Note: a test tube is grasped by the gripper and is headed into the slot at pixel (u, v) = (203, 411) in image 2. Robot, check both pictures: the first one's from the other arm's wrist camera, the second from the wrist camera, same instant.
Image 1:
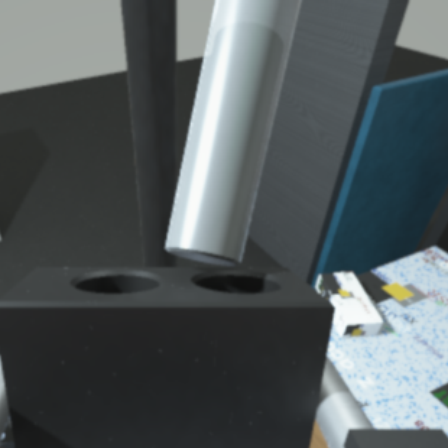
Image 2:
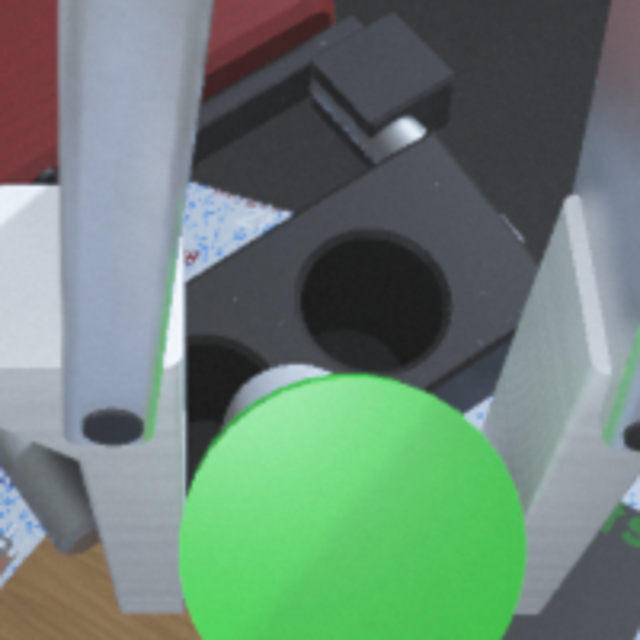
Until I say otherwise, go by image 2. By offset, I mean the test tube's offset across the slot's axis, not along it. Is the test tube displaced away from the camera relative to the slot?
No
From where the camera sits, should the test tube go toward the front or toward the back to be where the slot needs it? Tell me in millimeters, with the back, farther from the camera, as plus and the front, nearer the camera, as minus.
+4.4 mm
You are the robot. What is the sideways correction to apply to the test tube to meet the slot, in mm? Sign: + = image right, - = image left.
-16.5 mm
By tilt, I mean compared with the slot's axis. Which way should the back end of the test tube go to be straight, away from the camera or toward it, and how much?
Away from the camera, 19.4 degrees.
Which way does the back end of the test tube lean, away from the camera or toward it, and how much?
Toward the camera, 19.4 degrees.
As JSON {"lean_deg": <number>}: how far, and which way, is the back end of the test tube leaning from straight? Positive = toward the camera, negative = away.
{"lean_deg": 19.4}
